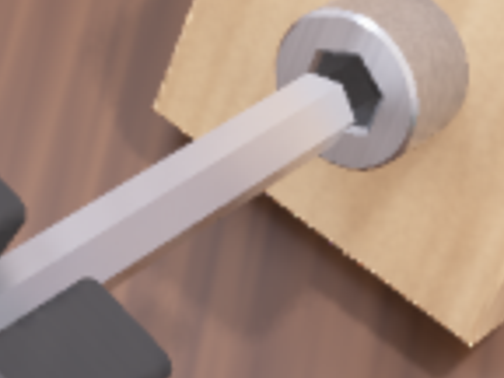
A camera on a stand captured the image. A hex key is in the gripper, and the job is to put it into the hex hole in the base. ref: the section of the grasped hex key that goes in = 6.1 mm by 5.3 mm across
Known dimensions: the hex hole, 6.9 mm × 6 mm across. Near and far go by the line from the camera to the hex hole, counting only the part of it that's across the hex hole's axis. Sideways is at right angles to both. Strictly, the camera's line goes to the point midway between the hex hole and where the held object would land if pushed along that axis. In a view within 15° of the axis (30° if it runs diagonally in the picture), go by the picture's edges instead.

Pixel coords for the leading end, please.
(323, 107)
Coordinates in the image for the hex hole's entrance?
(342, 92)
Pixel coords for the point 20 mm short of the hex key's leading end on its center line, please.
(183, 195)
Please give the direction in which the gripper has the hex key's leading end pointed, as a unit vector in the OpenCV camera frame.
[0.51, -0.31, 0.80]
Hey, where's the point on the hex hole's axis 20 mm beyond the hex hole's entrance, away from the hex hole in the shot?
(194, 177)
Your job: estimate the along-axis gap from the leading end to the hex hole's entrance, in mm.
2
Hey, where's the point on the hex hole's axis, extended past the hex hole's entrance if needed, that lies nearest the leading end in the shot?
(326, 100)
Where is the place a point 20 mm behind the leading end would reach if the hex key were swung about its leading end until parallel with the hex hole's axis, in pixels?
(174, 194)
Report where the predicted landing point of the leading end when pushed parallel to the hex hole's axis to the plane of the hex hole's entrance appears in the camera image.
(339, 98)
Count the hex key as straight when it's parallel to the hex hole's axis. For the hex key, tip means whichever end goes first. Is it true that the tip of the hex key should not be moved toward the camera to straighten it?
No
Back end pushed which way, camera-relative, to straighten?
Away from the camera.
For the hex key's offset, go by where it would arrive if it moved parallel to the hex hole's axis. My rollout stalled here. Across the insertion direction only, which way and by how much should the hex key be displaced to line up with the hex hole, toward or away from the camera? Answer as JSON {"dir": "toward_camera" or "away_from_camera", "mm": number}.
{"dir": "toward_camera", "mm": 1}
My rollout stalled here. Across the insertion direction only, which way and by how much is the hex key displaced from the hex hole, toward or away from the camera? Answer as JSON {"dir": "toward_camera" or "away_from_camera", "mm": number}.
{"dir": "away_from_camera", "mm": 1}
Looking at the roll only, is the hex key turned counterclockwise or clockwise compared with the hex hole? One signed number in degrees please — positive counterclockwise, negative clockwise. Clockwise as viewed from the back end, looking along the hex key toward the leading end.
-13
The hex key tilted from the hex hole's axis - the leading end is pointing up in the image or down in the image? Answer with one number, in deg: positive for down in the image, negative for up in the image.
-1
